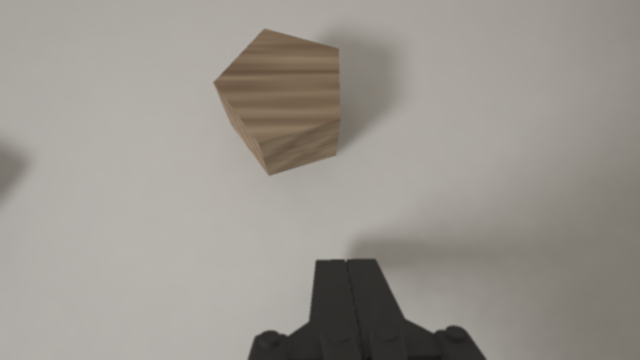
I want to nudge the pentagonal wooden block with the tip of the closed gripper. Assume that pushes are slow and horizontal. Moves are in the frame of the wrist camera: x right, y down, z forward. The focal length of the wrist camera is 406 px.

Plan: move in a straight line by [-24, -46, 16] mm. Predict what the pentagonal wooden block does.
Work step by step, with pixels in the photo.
The push goes from [345, 274] to [278, 138].
In the photo, it goes mostly up.
The center of mass is at [286, 105].
The push's line passes left of the center of mass.
Pushing up, left of the center of mass, turns it clockwise.
Answer: It slides, and turns clockwise by about 20° (seen from above).
